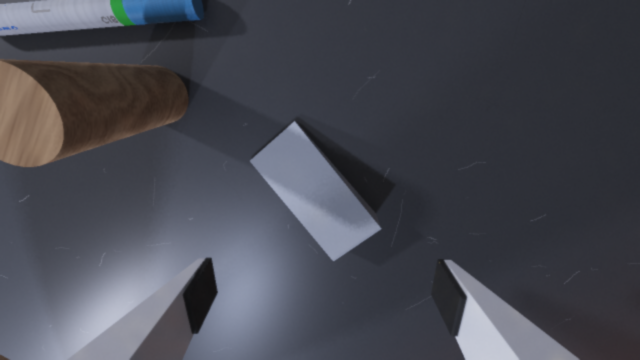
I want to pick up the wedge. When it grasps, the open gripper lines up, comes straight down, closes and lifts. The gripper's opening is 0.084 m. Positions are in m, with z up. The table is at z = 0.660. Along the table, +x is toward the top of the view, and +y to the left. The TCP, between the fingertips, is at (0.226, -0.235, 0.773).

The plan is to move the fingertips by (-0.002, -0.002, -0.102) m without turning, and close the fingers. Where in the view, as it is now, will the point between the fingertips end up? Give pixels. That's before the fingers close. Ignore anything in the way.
(326, 182)

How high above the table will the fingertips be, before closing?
0.011 m

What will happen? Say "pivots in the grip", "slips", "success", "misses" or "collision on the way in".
slips

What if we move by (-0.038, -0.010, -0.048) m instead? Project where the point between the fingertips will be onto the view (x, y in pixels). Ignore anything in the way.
(340, 272)

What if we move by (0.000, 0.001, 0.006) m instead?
(320, 286)
